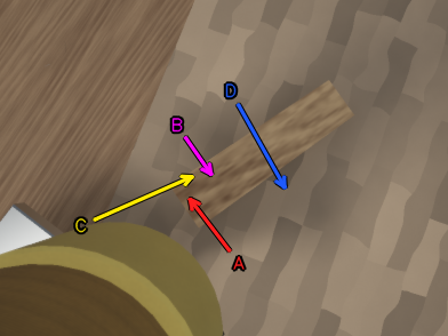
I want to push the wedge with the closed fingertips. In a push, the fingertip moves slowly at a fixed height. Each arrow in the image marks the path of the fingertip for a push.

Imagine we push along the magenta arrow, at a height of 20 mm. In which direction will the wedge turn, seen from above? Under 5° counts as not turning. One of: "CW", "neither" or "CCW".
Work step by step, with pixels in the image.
The push goes from (185, 137) to (211, 174).
In the image, it goes mostly down.
The center of mass is at (247, 163).
The push's line passes left of the center of mass.
Pushing down, left of the center of mass, turns it counterclockwise.
Answer: CCW
